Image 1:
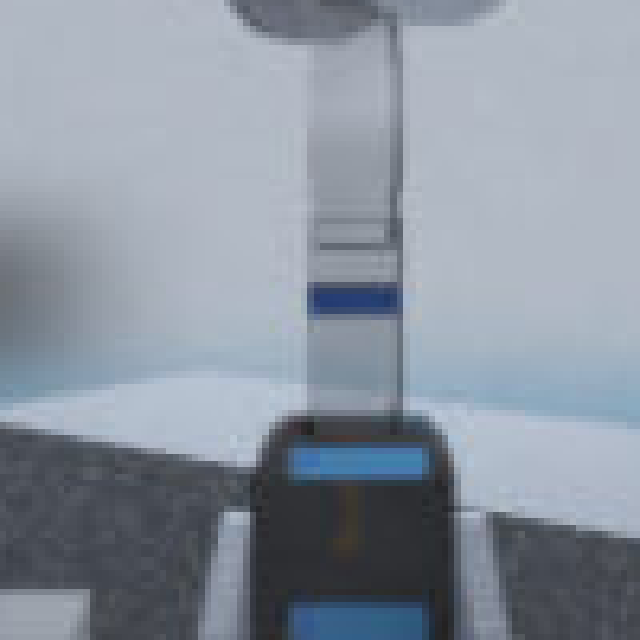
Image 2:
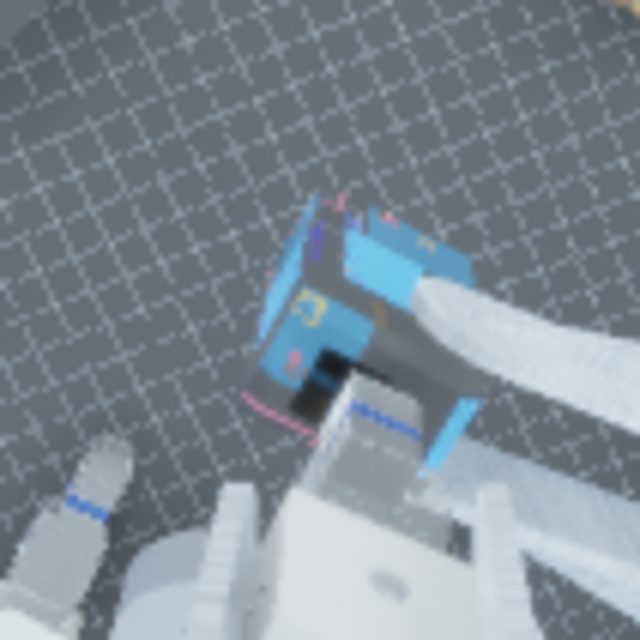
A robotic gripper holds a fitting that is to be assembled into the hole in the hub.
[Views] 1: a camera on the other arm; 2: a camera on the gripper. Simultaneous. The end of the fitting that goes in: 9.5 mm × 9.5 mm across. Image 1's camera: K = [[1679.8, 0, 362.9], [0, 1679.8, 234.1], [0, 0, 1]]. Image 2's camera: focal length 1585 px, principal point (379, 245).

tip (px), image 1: (352, 430)
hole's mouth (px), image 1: (349, 425)
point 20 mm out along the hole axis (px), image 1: (349, 236)
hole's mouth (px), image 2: (340, 395)
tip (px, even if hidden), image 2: (370, 408)
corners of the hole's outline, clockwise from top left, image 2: (323, 344), (395, 381), (356, 445), (286, 410)
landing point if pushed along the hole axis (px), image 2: (370, 407)
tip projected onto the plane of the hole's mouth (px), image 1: (352, 432)
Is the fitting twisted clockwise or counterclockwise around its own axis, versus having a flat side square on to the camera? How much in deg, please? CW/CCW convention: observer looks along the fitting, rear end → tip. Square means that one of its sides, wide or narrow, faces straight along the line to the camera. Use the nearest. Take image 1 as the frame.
Can't tell exactly from this view: somewhere between 20 deg clockwise and 13 deg counterclockwise. I'd look again from closer, or from another side.
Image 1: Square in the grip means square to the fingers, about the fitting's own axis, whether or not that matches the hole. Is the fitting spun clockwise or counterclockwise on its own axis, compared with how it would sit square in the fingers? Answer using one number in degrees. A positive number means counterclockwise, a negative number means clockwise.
-25
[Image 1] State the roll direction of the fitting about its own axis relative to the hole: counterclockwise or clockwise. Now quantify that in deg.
2 deg counterclockwise
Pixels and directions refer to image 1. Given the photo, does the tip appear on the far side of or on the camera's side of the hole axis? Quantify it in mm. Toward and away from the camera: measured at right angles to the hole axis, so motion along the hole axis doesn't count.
4 mm to the camera's side
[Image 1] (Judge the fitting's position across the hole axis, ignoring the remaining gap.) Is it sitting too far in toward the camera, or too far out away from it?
Too far in toward the camera
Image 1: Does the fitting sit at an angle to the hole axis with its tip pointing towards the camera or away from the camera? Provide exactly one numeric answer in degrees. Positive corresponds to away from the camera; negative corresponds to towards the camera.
0
